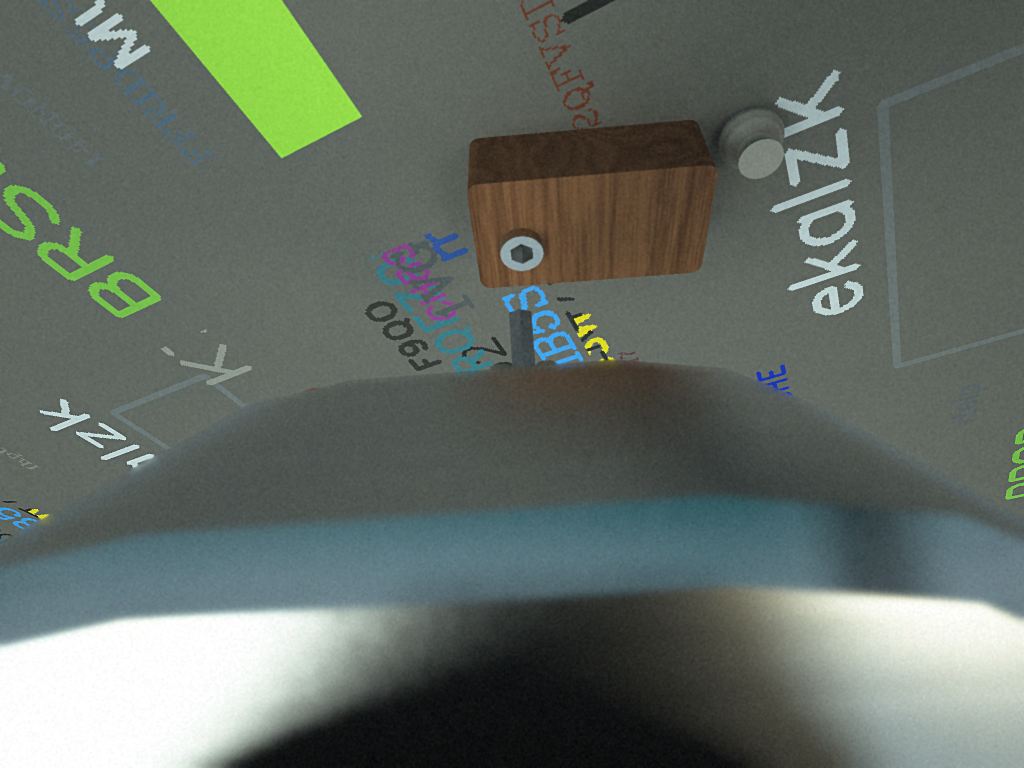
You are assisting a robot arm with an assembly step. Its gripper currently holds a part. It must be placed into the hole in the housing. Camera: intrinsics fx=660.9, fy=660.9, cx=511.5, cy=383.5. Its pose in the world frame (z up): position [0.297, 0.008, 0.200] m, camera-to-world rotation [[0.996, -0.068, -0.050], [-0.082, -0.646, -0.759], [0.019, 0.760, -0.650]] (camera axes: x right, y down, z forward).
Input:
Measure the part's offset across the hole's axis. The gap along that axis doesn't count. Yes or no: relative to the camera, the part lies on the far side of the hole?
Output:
No

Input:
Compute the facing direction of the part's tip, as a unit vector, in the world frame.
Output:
[-0.01, 0.35, -0.94]

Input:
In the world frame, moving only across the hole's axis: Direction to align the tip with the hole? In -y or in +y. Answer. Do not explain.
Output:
-y

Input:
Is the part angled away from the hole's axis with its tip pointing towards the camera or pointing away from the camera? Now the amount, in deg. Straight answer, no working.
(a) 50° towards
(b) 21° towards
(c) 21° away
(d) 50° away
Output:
b

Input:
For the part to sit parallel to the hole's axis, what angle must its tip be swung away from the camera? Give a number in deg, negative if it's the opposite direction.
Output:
21

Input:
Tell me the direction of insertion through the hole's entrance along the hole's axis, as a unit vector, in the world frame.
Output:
[0.00, 0.00, -1.00]

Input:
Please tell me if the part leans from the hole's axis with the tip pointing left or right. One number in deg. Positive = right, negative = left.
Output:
-1
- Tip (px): (520, 313)
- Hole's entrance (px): (521, 254)
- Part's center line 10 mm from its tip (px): (522, 346)
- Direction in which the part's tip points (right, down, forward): [-0.06, -0.94, 0.34]
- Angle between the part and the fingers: 59°
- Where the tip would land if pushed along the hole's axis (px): (517, 245)
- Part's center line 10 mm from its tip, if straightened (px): (521, 339)
